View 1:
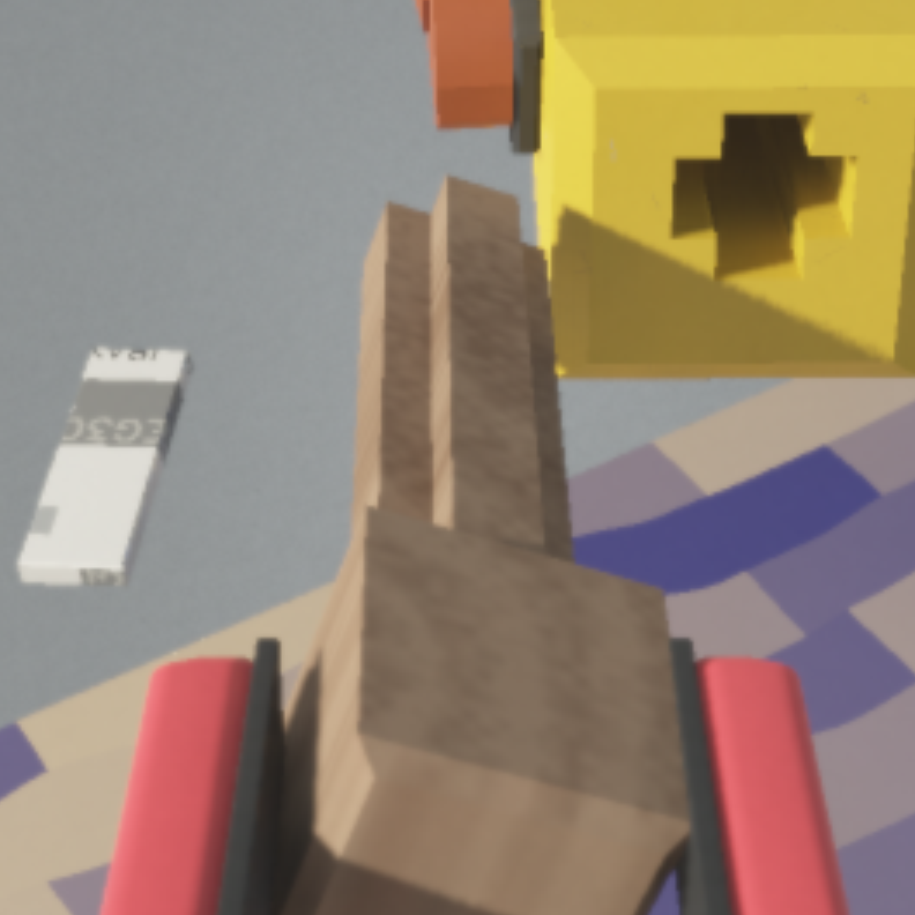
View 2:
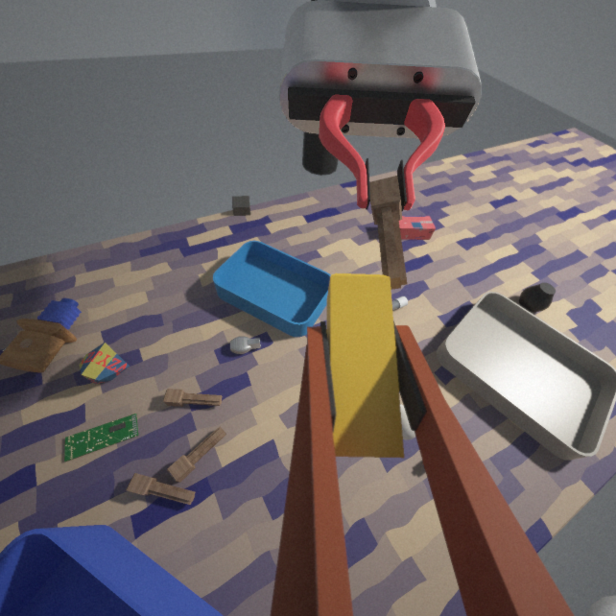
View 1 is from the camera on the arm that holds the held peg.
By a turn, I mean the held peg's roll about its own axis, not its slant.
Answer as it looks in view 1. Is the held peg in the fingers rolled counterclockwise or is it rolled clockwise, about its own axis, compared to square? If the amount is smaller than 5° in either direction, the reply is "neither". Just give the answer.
Clockwise

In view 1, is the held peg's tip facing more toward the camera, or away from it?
Away

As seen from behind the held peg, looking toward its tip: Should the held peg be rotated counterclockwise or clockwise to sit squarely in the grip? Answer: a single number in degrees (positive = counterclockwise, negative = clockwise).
+20
